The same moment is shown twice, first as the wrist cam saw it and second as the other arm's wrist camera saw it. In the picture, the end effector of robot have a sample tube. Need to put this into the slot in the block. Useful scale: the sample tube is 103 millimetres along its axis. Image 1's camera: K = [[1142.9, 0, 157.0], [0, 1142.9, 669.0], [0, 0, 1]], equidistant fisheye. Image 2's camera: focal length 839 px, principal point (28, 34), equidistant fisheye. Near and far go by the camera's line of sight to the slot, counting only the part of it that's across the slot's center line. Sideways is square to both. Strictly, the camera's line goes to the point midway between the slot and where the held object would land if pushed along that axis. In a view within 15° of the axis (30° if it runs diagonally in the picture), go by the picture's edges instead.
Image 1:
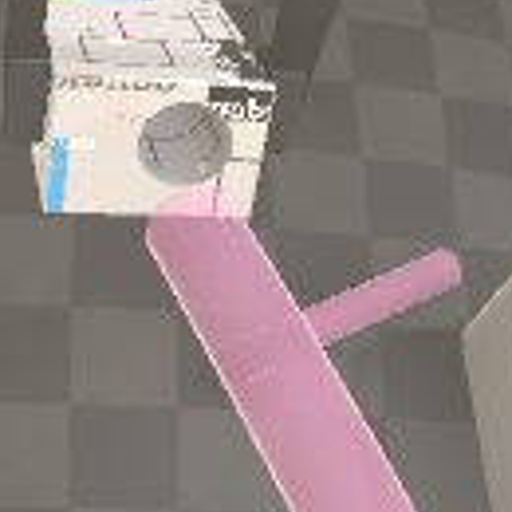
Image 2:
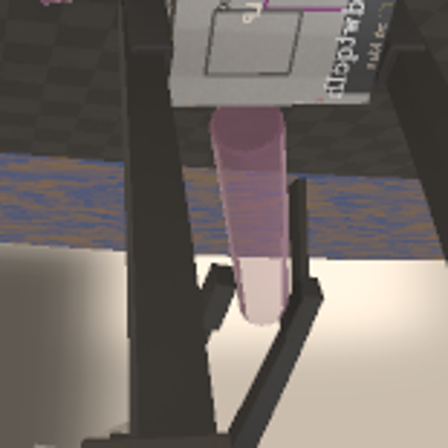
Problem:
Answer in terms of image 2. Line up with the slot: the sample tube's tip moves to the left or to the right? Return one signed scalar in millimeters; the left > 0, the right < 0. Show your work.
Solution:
Tip at (246, 122), slot at (278, 65)
Gap along the axis ≈ 17.9 mm
Pushed straight in, it lands at (260, 50)
Its miss has a component of 20.5 px to the left
Scale that way ≈ 5.18 px/mm
Offset = 20.5 / 5.18 = 4.0 mm
Final answer: -4.0
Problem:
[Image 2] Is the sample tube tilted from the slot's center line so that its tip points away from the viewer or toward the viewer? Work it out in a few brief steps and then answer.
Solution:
Tip at (246, 122)
50 mm back along its center line: (257, 228)
If it were straight, that would be at (212, 278)
The difference has a component of 48.8 px away from the viewer
At about 2.93 px/mm, that's 48.8 / 2.93 = 16.7 mm
Its rear end leans asin(16.7 / 50) = 20° that way, so its tip points toward the viewer
Final answer: Toward
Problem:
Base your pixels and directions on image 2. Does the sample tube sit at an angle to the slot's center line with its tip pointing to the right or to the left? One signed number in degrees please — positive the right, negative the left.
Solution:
-10
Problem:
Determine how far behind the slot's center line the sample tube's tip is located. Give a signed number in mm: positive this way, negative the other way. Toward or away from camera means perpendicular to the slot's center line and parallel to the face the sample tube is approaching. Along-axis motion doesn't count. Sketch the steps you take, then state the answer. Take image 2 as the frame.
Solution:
Image 2: tip at (246, 122), slot at (278, 65)
Image 1: tip at (187, 218), slot at (185, 145)
Let g be the gap along the axis, d the offset away from image 2's camera, and s the offset to the right in image 2
s ≈ -4.0 mm
In image 2 it looks 12.7 mm out along the axis: 0.83 g - 0.56 d - 0.01 s = 12.7
In image 1 it looks 11.3 mm out along the axis: 0.47 g + 0.87 d + 0.13 s = 11.3
Solving: g = 17.9 mm, d = 3.9 mm
Final answer: +3.9
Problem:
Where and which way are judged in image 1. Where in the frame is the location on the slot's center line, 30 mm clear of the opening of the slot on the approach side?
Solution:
(221, 228)
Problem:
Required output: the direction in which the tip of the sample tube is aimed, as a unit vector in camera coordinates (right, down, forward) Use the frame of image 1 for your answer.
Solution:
[-0.38, -0.87, 0.31]
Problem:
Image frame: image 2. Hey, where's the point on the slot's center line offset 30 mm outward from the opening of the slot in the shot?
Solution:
(252, 181)
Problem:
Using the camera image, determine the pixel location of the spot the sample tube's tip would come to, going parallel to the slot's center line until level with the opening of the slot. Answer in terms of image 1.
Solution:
(168, 169)
